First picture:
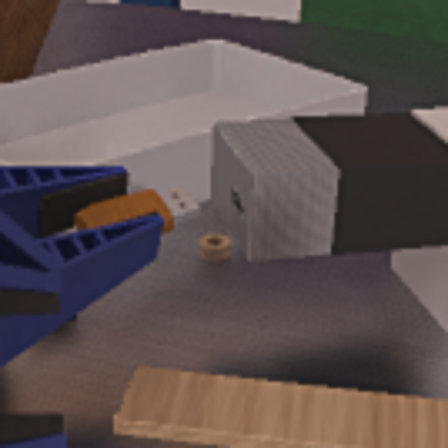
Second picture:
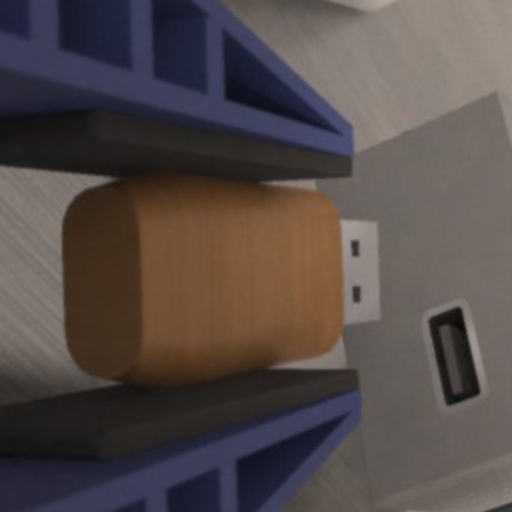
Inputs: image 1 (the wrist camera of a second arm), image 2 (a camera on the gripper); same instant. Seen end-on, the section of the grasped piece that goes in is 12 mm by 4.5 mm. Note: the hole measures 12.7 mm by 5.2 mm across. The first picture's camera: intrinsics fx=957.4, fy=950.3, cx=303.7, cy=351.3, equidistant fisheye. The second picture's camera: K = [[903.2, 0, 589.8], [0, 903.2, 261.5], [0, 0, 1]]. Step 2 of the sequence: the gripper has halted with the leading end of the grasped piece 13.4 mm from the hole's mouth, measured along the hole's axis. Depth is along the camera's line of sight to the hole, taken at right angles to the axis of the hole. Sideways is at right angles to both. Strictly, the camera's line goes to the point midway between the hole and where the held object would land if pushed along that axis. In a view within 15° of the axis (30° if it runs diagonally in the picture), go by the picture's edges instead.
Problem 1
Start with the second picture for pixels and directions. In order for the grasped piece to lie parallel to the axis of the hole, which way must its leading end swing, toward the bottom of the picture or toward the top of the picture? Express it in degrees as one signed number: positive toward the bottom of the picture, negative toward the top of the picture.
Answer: 15

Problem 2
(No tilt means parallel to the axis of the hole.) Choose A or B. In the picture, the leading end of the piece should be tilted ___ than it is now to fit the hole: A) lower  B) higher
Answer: A

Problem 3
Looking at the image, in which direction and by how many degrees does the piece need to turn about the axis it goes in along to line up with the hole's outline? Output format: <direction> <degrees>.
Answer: counterclockwise 20

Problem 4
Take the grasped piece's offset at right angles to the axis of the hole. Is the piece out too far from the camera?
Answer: Yes

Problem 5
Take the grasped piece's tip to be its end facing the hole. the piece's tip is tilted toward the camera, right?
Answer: no
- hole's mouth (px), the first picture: (237, 200)
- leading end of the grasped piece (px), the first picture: (191, 201)
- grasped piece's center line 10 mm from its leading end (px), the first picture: (166, 208)
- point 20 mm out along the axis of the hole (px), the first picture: (179, 204)
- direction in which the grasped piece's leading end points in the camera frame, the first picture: [0.79, -0.32, 0.52]
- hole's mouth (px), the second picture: (453, 355)
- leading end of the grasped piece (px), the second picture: (363, 270)
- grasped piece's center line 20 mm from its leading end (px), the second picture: (263, 275)
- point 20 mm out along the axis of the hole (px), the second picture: (372, 319)
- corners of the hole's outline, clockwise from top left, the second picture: (427, 318), (461, 305), (481, 394), (446, 407)
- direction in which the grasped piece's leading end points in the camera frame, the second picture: [0.26, -0.01, 0.97]
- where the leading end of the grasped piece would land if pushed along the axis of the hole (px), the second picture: (416, 299)
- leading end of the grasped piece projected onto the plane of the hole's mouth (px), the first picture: (229, 198)
